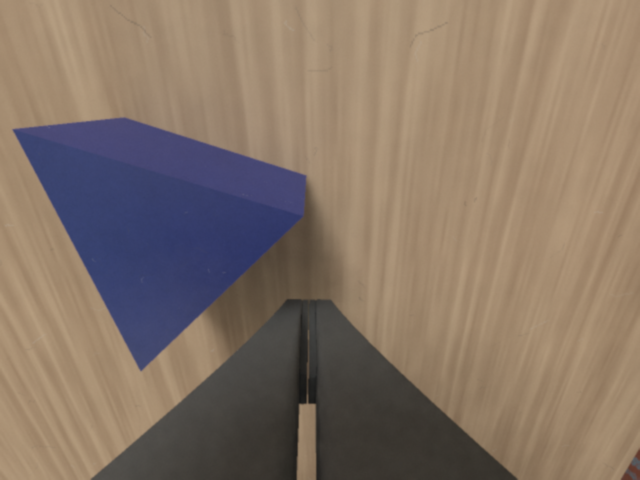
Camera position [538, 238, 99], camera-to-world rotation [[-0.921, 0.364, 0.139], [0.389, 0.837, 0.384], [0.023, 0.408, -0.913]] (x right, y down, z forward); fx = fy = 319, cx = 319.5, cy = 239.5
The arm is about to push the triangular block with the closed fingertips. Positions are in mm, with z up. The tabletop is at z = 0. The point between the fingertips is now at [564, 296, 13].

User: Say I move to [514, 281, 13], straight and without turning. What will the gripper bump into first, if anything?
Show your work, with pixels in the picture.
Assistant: Path of the gripper's tip: [308, 311] to [448, 212]
Height above the table: 13 mm to 13 mm
Nothing is in the way.
Answer: Nothing
